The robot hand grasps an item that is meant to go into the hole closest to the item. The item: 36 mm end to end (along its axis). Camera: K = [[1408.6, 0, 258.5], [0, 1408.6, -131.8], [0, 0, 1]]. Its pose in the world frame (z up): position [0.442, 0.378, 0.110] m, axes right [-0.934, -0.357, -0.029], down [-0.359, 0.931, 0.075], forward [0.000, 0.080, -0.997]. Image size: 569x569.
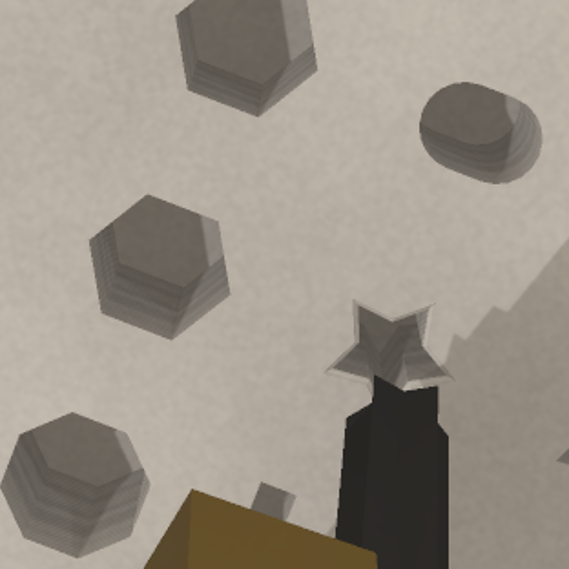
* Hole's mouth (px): (390, 356)
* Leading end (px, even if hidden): (399, 409)
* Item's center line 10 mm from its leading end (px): (395, 516)
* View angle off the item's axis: 43 deg
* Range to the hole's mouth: 11.9 cm
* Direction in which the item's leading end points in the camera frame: [0.12, -0.37, 0.92]
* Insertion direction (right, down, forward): [0.03, -0.07, 1.00]
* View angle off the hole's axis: 24 deg
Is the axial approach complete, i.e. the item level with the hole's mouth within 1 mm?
No
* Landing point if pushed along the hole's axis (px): (392, 364)
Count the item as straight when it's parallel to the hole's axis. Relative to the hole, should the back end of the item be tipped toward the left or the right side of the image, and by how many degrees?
Toward the right side, 8 degrees
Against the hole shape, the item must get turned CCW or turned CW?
CCW
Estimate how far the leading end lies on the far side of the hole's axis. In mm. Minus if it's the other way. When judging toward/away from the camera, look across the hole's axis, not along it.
0.7
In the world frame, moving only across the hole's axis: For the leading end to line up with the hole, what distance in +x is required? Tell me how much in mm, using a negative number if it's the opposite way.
0.4
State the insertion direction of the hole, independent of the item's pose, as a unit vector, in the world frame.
[0.00, 0.00, -1.00]
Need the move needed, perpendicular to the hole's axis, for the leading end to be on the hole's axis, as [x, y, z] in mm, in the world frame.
[0.4, -0.5, 0.0]
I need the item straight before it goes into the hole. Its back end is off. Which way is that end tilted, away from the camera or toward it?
Away from the camera.
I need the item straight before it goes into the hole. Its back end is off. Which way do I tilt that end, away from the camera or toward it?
Toward the camera.
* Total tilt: 19 deg
